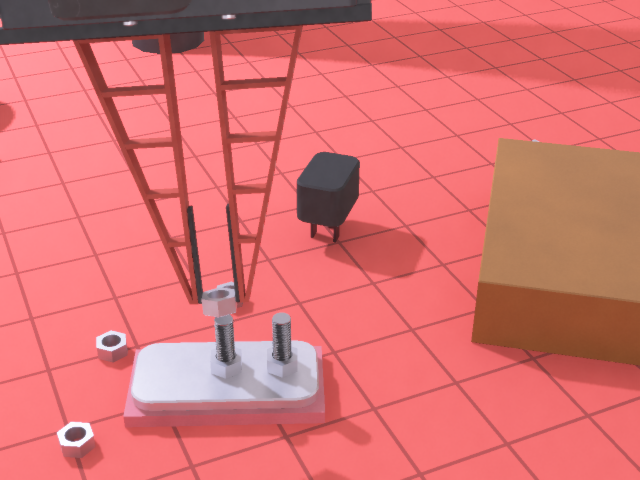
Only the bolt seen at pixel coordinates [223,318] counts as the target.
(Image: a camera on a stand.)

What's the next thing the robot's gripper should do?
Swing the held nut's upper end 3 degrees right and 15 degrees toward the camera, pivoting on its bottom. Move the held nut 1.0 mm right and 11.6 mm away from the camera. Then push it straight on.
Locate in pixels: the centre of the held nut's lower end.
[220, 310]
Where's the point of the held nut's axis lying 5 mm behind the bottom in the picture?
[219, 298]
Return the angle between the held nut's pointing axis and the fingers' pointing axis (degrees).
0 degrees
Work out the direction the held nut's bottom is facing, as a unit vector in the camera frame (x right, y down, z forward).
[0.07, 0.94, 0.33]
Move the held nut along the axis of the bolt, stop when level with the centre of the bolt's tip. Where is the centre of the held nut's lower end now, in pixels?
[222, 337]
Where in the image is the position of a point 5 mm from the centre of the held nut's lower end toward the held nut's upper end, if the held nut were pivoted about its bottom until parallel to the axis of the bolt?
[219, 300]
